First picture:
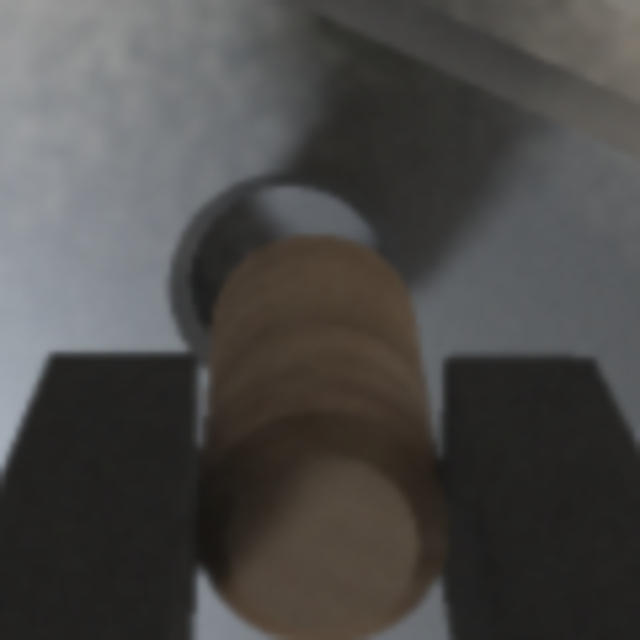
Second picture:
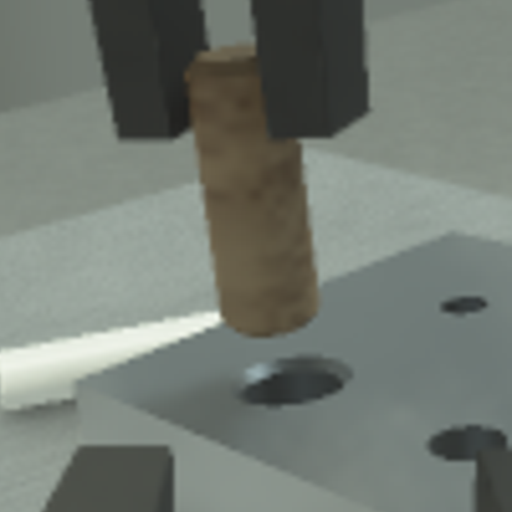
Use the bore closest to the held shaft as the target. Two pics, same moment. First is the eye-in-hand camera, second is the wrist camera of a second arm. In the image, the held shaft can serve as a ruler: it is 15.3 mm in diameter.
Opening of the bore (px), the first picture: (288, 288)
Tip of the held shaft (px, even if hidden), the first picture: (314, 323)
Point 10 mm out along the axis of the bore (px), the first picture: (289, 328)
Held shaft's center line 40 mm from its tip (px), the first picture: (321, 532)
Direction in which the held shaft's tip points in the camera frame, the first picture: [0.03, -0.27, 0.96]
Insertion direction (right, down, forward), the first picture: [0.03, -0.27, 0.96]
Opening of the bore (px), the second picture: (291, 380)
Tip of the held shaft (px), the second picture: (272, 323)
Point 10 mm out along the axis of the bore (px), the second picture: (283, 320)
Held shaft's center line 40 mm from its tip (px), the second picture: (237, 63)
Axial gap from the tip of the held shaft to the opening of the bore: 9.4 mm
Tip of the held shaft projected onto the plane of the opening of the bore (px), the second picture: (279, 380)
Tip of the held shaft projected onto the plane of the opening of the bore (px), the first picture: (312, 286)
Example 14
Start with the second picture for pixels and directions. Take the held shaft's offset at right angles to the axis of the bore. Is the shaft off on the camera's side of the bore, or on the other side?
the other side
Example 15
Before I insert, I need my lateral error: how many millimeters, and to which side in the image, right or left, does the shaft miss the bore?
1.7 mm, left
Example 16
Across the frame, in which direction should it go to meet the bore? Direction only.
right
